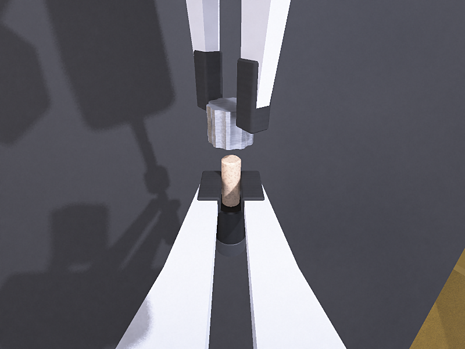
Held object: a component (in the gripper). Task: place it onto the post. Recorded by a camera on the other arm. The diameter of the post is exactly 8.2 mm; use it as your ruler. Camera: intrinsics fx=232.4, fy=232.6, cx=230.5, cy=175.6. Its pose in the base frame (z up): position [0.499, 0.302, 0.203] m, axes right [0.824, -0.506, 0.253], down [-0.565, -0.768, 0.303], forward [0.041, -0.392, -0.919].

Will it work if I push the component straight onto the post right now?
Yes. It's lined up and straight, so guide it straight on.
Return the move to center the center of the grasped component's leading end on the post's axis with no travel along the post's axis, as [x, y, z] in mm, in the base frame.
[0.1, -0.1, 0.1]
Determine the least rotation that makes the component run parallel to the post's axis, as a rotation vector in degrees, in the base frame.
[0, 0, 0]
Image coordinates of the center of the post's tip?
[231, 158]
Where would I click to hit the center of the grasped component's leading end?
[231, 139]
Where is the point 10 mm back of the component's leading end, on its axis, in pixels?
[231, 114]
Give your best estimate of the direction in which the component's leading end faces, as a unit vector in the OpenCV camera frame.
[-0.01, 0.83, 0.55]
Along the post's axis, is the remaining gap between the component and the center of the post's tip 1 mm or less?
no
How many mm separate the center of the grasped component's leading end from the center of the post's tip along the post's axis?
9 mm
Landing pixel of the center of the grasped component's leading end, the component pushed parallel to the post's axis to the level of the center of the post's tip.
[230, 158]
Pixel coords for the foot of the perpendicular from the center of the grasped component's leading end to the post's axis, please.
[231, 139]
